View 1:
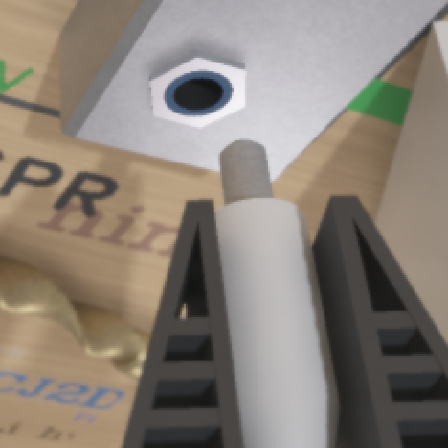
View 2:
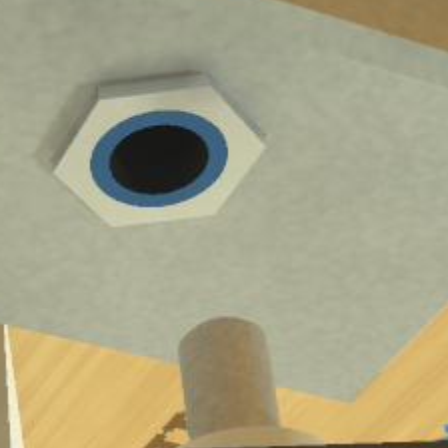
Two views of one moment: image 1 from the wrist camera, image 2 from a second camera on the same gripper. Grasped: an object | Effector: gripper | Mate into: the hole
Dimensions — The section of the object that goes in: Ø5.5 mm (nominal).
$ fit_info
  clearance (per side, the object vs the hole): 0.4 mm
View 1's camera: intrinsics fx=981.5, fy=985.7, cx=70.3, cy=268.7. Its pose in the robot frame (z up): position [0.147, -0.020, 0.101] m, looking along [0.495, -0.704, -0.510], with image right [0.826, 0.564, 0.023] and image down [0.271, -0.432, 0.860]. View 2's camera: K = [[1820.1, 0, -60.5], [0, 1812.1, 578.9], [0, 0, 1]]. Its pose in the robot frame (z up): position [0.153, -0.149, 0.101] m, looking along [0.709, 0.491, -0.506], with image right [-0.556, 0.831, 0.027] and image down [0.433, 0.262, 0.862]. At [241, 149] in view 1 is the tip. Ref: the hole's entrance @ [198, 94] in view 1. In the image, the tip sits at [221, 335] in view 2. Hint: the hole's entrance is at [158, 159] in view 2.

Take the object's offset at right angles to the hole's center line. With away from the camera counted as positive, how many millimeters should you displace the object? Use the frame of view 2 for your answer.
-4 mm

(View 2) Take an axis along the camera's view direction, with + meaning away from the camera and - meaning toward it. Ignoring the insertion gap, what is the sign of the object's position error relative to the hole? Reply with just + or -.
+

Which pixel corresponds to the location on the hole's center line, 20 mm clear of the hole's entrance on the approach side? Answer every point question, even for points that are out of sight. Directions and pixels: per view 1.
[213, 228]

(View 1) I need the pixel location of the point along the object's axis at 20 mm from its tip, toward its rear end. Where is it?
[262, 299]

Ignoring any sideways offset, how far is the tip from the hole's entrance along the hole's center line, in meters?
0.011 m

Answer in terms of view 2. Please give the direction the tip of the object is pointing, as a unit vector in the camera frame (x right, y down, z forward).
[-0.03, -0.86, 0.51]

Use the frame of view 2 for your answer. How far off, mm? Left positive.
-2 mm

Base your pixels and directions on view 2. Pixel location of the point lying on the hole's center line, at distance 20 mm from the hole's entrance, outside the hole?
[189, 417]

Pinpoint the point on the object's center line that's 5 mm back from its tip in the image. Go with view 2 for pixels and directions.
[230, 401]

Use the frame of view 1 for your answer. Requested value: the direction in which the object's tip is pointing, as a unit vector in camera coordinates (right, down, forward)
[-0.02, -0.86, 0.52]

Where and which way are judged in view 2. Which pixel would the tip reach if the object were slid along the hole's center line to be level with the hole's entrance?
[202, 198]

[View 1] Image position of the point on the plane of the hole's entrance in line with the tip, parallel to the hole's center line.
[231, 76]
